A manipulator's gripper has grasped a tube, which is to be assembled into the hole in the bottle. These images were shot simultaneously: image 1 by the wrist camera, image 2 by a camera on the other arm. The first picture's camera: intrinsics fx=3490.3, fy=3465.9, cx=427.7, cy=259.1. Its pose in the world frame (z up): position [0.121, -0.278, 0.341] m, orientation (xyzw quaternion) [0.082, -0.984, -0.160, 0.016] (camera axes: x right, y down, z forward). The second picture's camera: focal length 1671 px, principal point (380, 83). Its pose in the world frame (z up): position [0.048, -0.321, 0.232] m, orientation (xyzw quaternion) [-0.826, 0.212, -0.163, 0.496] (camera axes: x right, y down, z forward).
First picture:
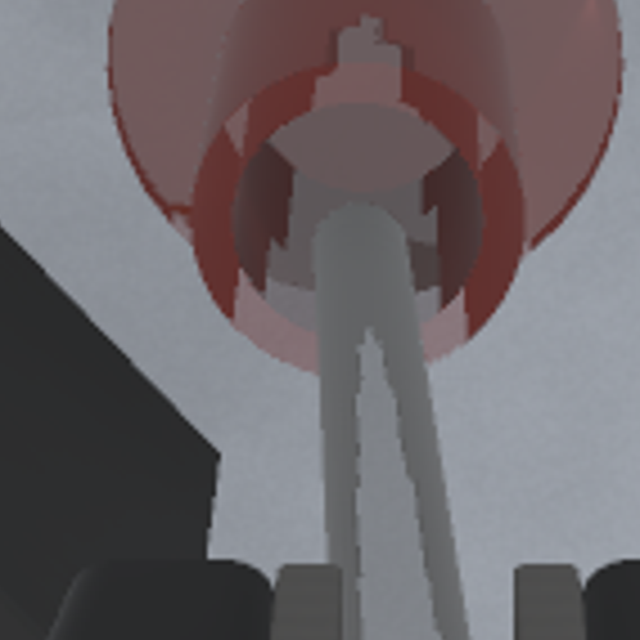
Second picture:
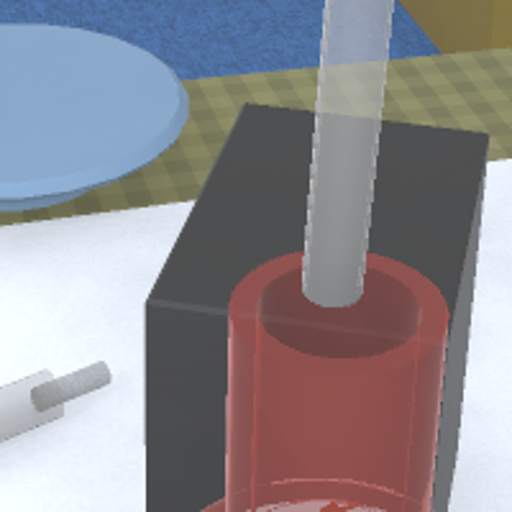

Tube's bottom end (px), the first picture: (360, 248)
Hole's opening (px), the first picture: (358, 222)
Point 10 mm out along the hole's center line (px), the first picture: (355, 276)
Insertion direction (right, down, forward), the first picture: [0.00, -0.32, 0.95]
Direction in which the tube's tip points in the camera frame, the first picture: [-0.04, -0.23, 0.97]
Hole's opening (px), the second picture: (339, 308)
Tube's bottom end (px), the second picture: (332, 287)
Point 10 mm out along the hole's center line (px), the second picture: (344, 214)
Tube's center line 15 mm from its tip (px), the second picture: (344, 152)
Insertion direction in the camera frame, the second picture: [-0.06, 0.89, 0.46]
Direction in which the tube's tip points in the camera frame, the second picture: [-0.09, 0.84, 0.53]
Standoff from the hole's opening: 2 mm
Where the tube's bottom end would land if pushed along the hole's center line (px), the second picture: (331, 304)
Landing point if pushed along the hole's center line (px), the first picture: (360, 239)
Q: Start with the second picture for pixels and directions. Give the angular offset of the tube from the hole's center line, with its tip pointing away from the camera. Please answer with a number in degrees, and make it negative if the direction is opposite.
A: +5.3
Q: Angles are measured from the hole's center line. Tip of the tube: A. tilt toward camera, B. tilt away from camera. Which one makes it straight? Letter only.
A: A
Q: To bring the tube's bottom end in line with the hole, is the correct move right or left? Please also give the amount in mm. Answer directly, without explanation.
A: 1 mm right
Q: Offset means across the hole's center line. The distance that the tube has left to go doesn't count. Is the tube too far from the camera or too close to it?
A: Too far from the camera, by 1 mm.
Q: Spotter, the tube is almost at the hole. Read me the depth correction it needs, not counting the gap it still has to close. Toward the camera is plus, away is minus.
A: +1 mm
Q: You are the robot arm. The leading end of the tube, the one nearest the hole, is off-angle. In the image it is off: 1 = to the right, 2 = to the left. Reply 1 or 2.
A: 2
